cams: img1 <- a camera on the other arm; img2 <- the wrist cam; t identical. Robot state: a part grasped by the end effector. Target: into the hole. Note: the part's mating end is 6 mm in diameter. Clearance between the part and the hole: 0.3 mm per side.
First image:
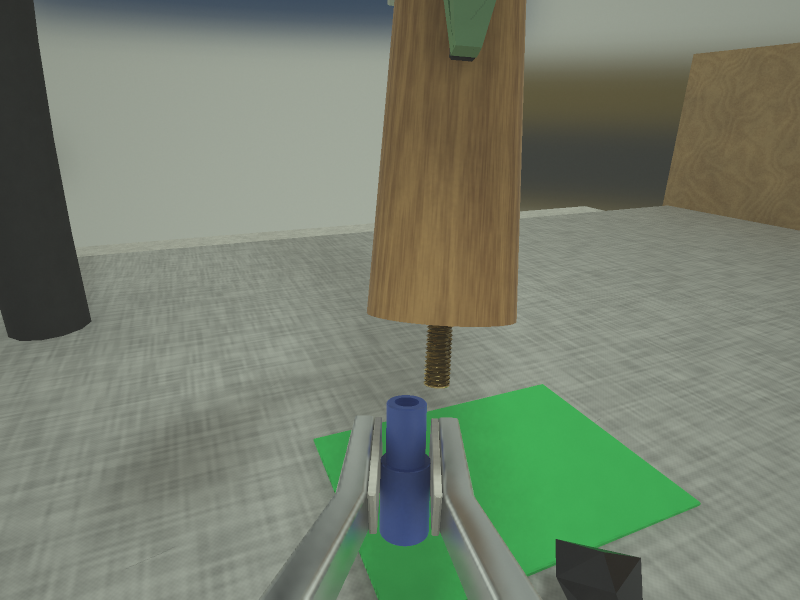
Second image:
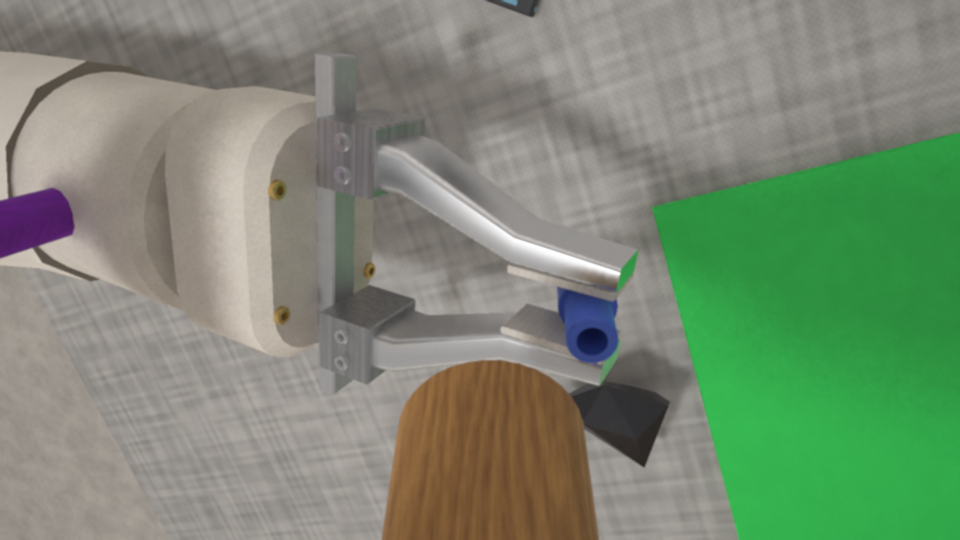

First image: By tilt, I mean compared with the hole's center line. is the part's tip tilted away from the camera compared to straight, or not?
no
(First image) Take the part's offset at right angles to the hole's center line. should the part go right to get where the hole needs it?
no
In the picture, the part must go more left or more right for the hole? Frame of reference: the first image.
More left
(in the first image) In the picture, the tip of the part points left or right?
left
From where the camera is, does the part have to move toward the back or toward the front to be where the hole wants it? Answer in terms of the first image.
back
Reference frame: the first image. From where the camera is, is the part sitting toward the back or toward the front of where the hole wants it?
front
